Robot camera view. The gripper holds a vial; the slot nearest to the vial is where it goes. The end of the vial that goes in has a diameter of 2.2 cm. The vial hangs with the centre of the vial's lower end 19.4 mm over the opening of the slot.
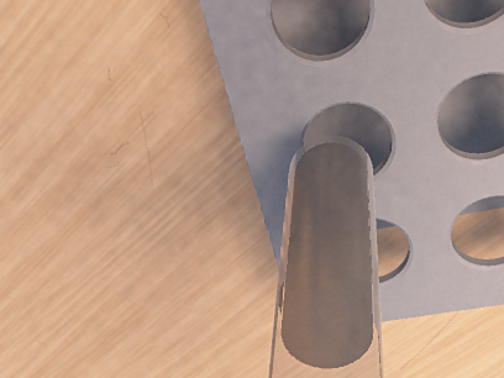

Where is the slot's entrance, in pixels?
[347, 147]
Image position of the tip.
[330, 172]
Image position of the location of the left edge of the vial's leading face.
[293, 173]
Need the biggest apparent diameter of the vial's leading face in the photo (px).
76 px
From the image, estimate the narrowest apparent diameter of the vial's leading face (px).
68 px
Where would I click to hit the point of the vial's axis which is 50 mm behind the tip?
[328, 283]
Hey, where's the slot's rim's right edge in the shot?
[392, 146]
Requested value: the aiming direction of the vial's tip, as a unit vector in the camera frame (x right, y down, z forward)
[0.08, -0.67, 0.74]
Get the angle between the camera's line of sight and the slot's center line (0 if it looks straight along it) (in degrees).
29°
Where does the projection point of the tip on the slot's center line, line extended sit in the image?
[347, 184]
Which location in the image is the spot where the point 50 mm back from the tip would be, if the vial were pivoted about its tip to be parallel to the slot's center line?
[327, 291]
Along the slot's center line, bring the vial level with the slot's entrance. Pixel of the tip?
[331, 136]
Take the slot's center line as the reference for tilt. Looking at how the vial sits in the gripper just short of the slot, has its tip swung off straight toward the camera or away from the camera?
Its tip has swung 3° away from the camera.
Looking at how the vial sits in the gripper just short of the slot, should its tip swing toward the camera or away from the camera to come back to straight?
Its tip should swing 3° toward the camera.
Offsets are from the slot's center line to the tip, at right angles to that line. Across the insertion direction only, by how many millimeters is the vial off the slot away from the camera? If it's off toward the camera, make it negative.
-3.5 mm
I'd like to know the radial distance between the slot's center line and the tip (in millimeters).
5.5 mm
